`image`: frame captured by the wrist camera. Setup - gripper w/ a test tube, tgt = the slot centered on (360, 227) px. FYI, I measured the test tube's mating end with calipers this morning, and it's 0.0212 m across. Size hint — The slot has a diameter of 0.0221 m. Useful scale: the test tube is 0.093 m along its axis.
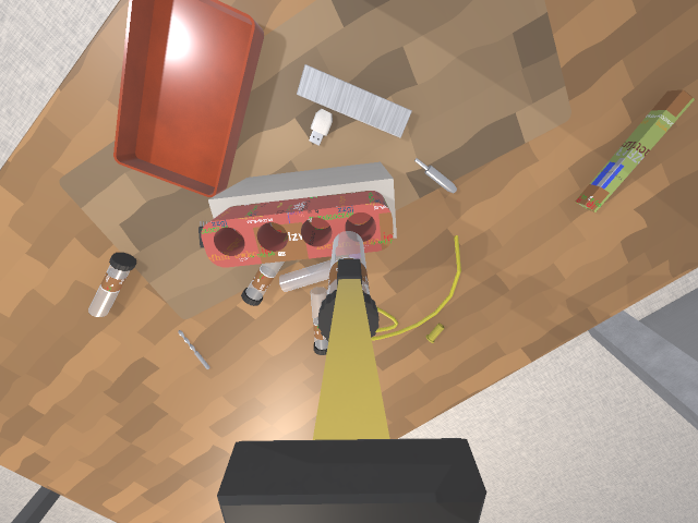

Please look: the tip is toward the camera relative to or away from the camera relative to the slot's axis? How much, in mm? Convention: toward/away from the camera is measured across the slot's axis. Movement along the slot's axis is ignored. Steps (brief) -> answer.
Tip at [348, 244], slot at [360, 227]
Gap along the axis ≈ 7.5 mm
Pushed straight in, it lands at [348, 241]
Its miss has a component of 12.8 px away from the camera
Scale that way ≈ 1.33 px/mm
Offset = 12.8 / 1.33 = 9.6 mm
So: 9.6 mm away

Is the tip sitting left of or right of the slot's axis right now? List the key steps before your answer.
Tip at [348, 244], slot at [360, 227]
Gap along the axis ≈ 7.5 mm
Pushed straight in, it lands at [348, 241]
Its miss has a component of 13.3 px left
Scale that way ≈ 1.4 px/mm
Offset = 13.3 / 1.4 = 9.5 mm
So: left
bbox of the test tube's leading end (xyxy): [334, 231, 361, 257]
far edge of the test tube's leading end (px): [349, 257]
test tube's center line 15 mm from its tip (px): [348, 253]
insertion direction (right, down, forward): [-0.01, -0.40, 0.92]
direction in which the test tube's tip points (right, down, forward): [-0.01, -0.40, 0.92]
